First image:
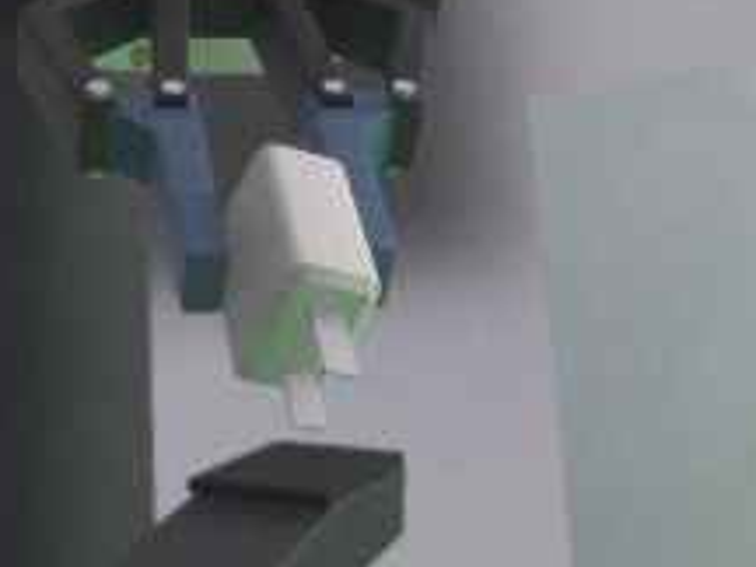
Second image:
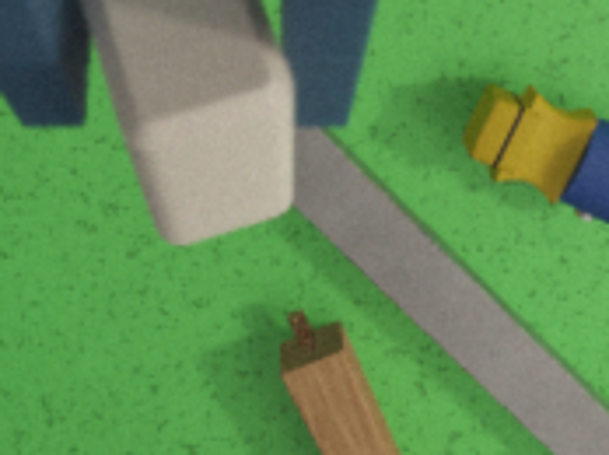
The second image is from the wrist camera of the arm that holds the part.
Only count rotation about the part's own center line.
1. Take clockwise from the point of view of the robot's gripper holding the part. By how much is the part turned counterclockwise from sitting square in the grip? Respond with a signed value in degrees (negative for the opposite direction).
18
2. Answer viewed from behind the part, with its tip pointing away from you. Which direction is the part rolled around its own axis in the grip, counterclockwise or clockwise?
Counterclockwise
